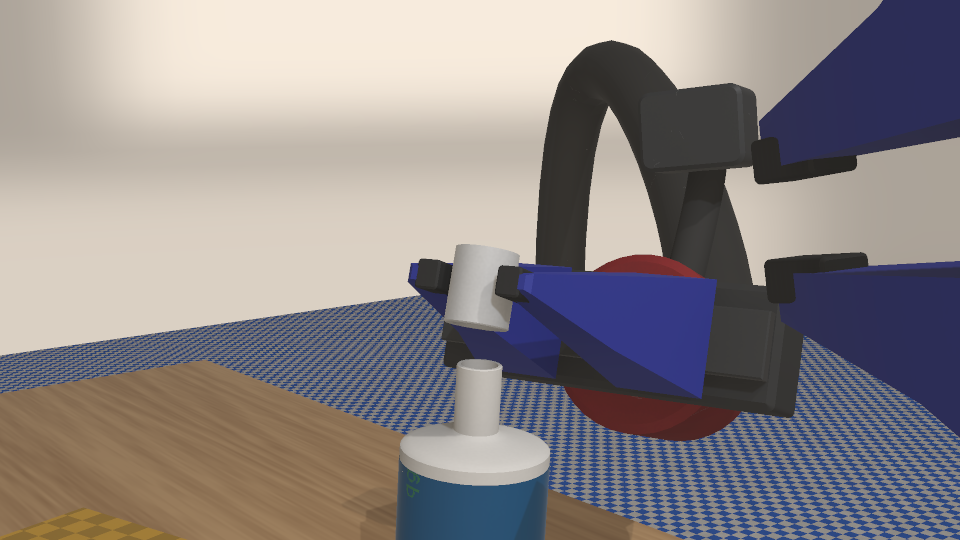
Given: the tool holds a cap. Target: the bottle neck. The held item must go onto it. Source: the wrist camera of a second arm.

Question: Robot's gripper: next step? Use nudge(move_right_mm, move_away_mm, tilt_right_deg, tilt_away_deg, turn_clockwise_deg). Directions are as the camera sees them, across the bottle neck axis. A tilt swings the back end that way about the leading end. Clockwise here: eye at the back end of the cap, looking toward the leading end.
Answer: nudge(1.4, -3.1, -6, -17, 0)
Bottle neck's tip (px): [479, 364]
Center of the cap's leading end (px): [475, 326]
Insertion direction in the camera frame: [-0.05, 0.99, 0.16]
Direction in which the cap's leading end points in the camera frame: [-0.16, 0.98, -0.13]
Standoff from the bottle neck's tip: 8.5 mm
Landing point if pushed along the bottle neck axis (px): [474, 360]
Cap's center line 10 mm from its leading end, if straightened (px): [478, 285]
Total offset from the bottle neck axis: 3.4 mm
